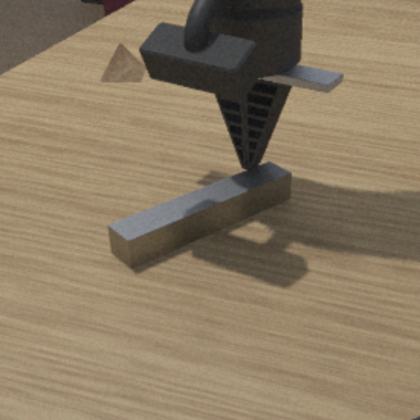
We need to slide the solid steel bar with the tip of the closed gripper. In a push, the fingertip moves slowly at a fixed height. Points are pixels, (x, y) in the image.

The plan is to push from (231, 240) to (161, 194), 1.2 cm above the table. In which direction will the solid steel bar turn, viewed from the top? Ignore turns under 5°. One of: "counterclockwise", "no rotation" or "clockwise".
clockwise
